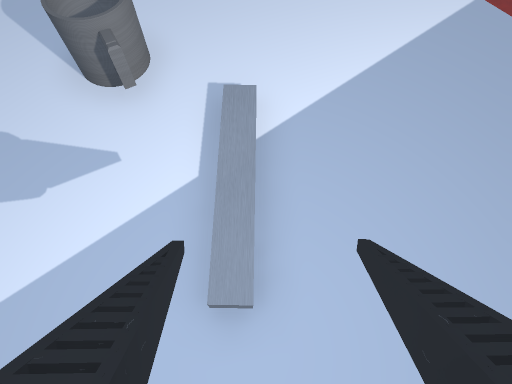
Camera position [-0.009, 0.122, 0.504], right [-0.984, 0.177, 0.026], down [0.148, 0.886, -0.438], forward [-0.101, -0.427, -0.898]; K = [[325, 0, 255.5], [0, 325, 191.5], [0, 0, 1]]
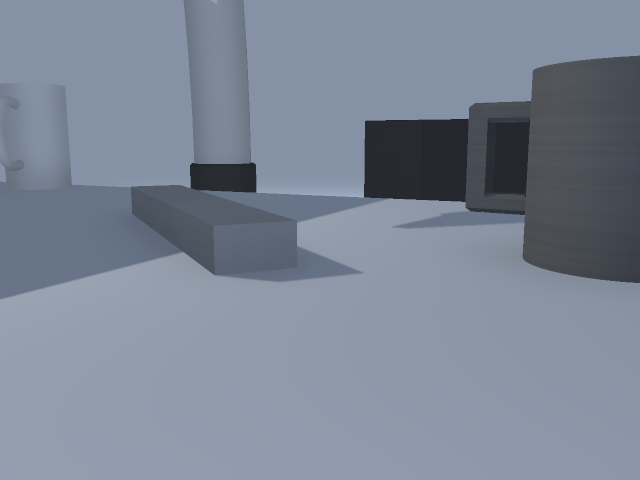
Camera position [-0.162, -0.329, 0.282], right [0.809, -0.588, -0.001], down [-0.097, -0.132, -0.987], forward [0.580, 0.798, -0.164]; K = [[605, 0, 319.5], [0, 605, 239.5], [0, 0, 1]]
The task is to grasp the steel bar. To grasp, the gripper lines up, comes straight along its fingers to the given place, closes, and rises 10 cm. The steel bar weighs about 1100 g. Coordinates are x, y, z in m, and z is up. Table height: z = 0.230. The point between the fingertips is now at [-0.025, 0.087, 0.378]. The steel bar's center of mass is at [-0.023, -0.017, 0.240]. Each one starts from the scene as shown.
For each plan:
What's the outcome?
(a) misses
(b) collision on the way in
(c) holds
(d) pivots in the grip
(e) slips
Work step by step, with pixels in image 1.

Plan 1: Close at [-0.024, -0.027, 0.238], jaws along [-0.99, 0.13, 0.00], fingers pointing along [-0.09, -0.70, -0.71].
Open fingertips: [199, 174] and [272, 172]
Their height above the table: 0.008 m
Way in: clear.
The fingers overlap it by 0.019 m from their tips.
Width at the pads: 0.035 m
Once gripped, the pads press on it head-on.
Weight: about 1100 g
Center of mass: [236, 181]
The pads can hold that.
Answer: c

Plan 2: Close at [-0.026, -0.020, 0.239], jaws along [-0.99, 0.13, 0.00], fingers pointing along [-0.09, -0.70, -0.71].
Open fingertips: [201, 180] and [276, 177]
Their height above the table: 0.009 m
Way in: clear.
The fingers overlap it by 0.017 m from their tips.
Width at the pads: 0.035 m
Once gripped, the pads press on it head-on.
Weight: about 1100 g
Center of mass: [236, 181]
The pads can hold that.
Answer: c
